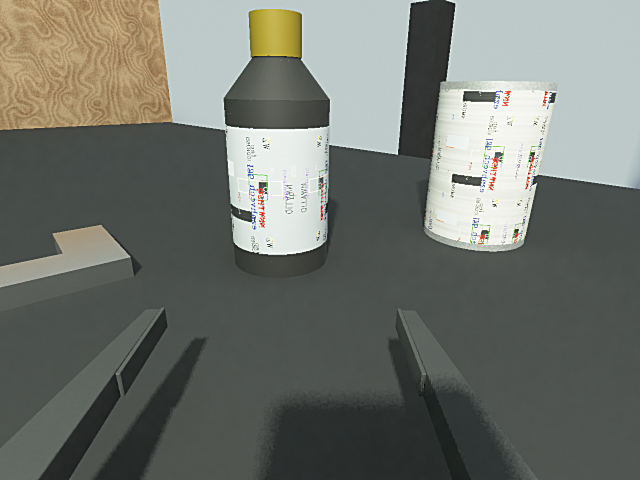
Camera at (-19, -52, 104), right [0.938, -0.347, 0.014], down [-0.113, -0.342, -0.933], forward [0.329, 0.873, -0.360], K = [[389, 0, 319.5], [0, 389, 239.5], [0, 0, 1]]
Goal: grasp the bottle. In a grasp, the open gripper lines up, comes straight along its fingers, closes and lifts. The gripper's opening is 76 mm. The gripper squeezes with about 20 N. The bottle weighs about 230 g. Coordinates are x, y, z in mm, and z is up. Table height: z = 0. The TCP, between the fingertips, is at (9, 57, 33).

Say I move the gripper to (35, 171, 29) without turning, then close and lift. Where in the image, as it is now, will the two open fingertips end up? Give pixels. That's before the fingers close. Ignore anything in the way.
(213, 218) and (337, 220)

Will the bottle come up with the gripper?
Yes.

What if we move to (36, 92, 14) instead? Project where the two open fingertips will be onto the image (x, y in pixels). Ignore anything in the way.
(235, 302) and (403, 303)

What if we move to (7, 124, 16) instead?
(166, 277) and (319, 278)
